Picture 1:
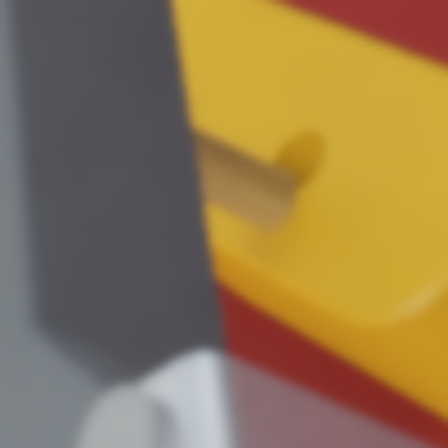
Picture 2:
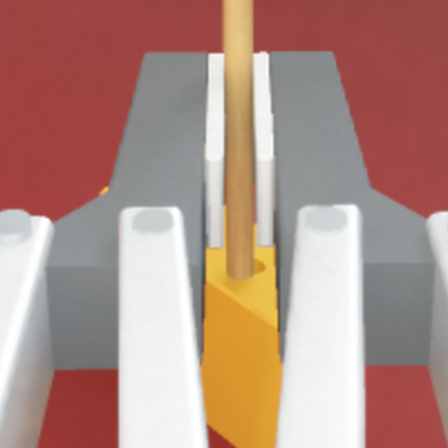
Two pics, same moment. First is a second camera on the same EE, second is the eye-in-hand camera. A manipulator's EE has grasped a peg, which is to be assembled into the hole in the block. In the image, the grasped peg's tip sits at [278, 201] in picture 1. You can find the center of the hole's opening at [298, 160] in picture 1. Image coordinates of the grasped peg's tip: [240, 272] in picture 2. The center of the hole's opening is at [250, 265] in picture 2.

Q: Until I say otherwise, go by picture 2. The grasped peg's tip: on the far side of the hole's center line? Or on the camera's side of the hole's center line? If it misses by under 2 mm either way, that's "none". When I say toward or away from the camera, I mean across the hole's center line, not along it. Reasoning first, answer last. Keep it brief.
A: Picture 2: leading end at [240, 272], hole at [250, 265]
Picture 1: leading end at [278, 201], hole at [298, 160]
Let g be the gap along the axis, d the offset away from picture 2's camera, and s the offset to the right in picture 2
s ≈ -1.2 mm
In picture 2 it looks -1.2 mm out along the axis: 0.85 g + 0.53 d = -1.2
In picture 1 it looks 2.9 mm across the axis (down is positive): -0.66 d - 0.75 s = 2.9
Solving: g = 0.5 mm, d = -3.0 mm
Answer: camera's side

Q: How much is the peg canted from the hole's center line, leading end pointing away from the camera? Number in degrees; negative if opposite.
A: 6

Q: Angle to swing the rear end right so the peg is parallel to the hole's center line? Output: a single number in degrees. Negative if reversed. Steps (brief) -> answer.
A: Leading end at [240, 272]
30 mm back along its center line: [238, 95]
If it were straight, that would be at [267, 87]
The difference has a component of 27.0 px left
At about 7.19 px/mm, that's 27.0 / 7.19 = 3.8 mm
Its rear end leans asin(3.8 / 30) = 7° that way, so its leading end points right
Answer: 7

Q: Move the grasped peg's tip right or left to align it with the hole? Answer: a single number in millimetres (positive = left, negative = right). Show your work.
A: Leading end at [240, 272], hole at [250, 265]
Gap along the axis ≈ 0.5 mm
Pushed straight in, it lands at [240, 275]
Its miss has a component of 8.3 px left
Scale that way ≈ 6.75 px/mm
Offset = 8.3 / 6.75 = 1.2 mm
Answer: -1.2

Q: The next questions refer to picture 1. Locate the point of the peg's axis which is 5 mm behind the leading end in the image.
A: [222, 174]

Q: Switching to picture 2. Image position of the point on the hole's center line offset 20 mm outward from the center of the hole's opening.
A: [267, 145]

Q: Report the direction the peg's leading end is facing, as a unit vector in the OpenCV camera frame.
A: [0.01, 0.93, 0.37]

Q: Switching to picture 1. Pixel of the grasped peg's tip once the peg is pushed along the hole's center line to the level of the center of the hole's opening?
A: [282, 205]

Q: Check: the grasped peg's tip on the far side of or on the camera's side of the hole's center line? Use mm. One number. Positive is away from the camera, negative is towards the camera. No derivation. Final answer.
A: -1.4
